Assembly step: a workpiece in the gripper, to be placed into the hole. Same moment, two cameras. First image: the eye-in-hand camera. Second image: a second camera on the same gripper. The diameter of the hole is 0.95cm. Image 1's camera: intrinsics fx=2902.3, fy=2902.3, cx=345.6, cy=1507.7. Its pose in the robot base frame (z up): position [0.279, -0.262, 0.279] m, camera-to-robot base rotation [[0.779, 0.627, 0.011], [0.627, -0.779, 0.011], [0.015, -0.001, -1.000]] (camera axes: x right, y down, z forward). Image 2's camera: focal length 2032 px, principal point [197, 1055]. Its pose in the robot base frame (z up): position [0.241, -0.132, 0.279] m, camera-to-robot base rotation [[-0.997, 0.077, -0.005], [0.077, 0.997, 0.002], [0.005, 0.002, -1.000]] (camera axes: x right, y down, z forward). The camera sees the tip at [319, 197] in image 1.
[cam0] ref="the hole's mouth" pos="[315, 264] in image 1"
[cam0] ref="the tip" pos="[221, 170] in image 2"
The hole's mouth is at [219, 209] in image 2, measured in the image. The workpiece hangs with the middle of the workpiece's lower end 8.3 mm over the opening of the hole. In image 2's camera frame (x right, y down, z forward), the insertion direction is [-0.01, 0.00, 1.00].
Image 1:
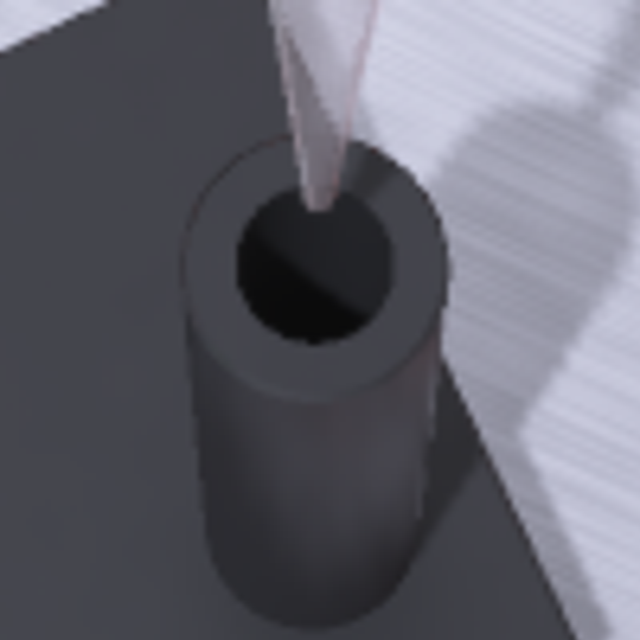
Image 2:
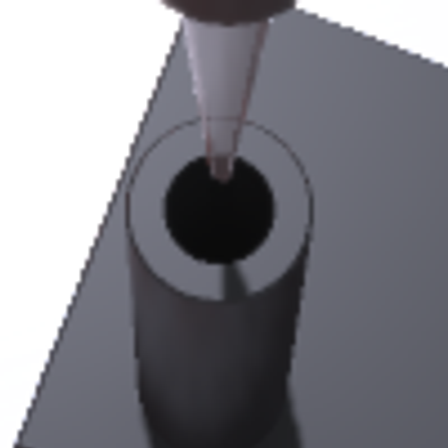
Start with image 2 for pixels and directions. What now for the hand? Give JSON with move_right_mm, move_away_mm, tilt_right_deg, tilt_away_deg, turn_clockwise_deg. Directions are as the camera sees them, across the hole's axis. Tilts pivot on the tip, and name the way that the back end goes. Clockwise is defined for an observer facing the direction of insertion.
{"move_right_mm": 0.0, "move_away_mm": 0.3, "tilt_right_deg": 0, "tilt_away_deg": 0, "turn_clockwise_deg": 0}
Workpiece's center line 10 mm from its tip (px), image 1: [321, 112]
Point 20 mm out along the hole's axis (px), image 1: [316, 101]
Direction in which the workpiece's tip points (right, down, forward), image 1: [-0.02, 0.00, 1.00]
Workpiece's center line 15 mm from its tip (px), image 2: [223, 83]
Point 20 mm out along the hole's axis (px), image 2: [223, 99]
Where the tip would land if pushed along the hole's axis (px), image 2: [219, 213]
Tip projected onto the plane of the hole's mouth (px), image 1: [318, 260]
